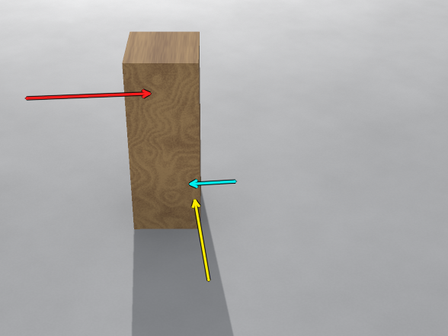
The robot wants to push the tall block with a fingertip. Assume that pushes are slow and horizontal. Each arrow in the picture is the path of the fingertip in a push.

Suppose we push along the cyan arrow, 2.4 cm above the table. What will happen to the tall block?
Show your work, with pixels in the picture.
The push goes from (235, 181) to (190, 184).
In the picture, it goes mostly left.
The center of mass is at (165, 132). Projected to the push's height, it's at (167, 167).
The push's line passes below the center of mass.
Pushing left, below the center of mass, turns it clockwise.
Answer: It slides, and turns clockwise by about 35° (seen from above).
